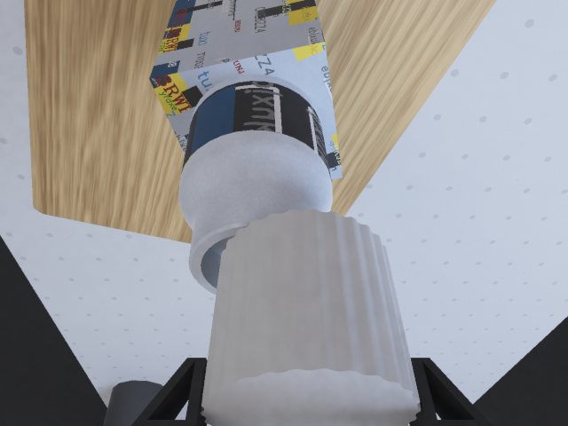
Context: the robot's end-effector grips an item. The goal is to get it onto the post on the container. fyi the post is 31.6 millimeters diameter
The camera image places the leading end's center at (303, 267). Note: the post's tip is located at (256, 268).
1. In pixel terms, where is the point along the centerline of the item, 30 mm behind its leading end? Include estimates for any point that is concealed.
(309, 407)
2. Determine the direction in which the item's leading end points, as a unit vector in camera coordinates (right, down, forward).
[0.00, -0.71, 0.70]
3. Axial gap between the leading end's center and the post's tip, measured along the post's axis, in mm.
4 mm
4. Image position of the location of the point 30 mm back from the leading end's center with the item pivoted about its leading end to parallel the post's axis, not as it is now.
(316, 408)
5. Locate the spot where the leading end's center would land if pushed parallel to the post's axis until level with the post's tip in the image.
(302, 253)
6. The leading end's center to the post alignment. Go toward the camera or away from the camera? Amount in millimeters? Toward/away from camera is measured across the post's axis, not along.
away, 5 mm
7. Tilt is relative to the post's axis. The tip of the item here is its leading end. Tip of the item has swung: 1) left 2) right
2
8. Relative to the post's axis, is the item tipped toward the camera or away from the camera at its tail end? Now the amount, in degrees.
toward, 1.0 deg
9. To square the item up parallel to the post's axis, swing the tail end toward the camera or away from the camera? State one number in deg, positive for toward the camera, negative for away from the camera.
-1.0
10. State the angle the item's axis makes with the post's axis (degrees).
2.6 deg
